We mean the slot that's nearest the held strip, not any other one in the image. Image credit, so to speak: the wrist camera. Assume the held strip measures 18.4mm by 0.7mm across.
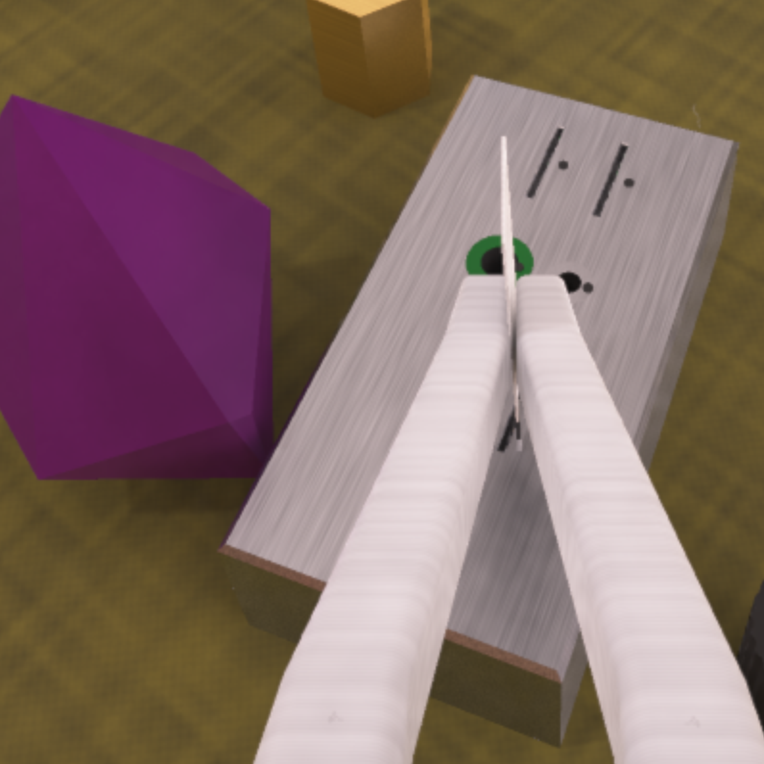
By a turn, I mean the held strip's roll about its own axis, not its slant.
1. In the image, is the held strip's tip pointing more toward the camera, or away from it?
away
